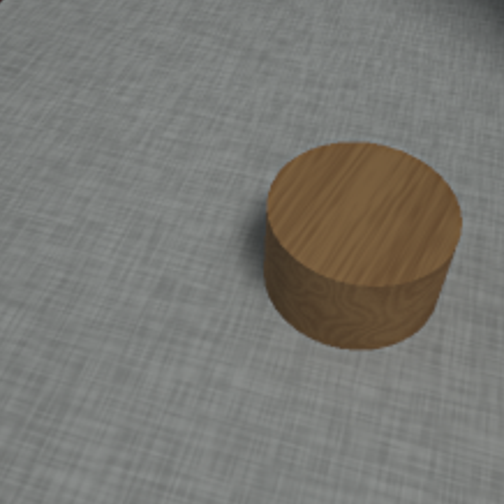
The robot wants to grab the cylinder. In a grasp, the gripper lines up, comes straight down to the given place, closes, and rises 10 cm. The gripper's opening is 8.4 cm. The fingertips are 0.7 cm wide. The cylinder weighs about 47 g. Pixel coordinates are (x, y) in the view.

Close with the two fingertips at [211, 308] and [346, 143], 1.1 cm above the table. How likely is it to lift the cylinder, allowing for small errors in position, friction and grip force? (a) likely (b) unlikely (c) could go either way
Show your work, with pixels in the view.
Way in: clear.
The fingers overlap it by 2.0 cm from their tips.
They meet a corner or a slope.
That's too steep for friction to hold.
Answer: b
